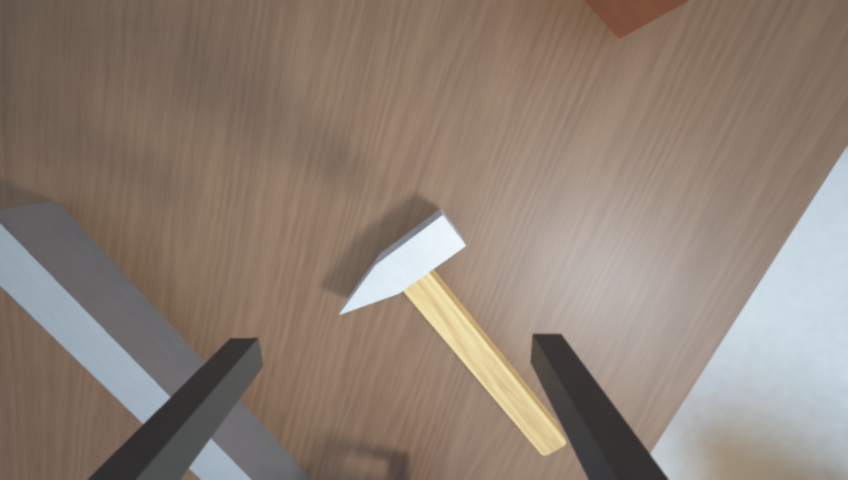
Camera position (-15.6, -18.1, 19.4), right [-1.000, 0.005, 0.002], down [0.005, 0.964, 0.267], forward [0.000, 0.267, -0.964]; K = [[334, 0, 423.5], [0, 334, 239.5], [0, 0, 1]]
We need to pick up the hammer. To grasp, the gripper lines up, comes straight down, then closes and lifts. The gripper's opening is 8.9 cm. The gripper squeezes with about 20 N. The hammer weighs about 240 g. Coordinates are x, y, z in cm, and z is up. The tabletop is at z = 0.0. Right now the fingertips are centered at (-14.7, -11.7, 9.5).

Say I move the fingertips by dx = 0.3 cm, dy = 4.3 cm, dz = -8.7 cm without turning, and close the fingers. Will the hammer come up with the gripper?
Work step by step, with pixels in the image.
Open fingertips: (332, 328) and (476, 326)
Their height above the table: 0.8 cm
Way in: a finger hits the hammer at (480, 336).
Answer: No.
